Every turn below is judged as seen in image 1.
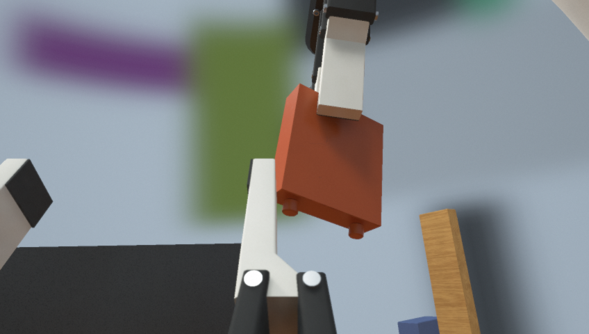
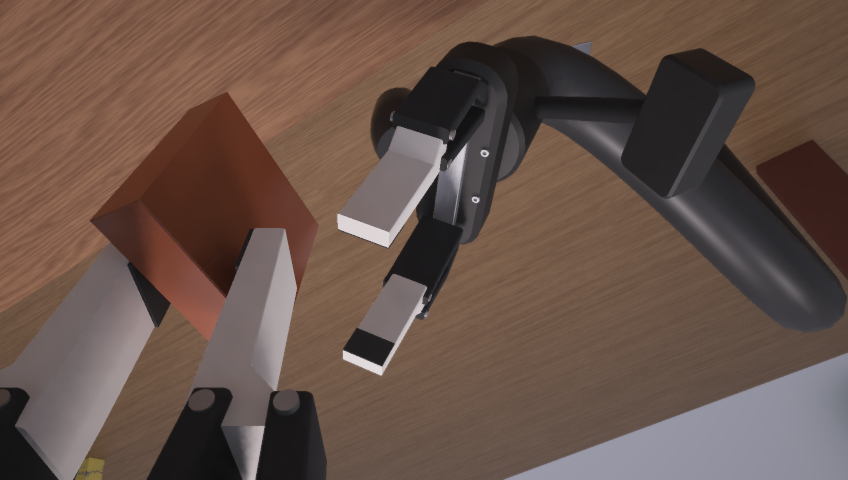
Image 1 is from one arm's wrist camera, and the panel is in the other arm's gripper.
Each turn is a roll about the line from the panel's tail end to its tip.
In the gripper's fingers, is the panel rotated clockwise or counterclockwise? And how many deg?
24° clockwise

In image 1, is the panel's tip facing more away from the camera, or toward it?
Toward

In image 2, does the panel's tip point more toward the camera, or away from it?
Away

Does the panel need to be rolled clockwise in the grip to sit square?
No
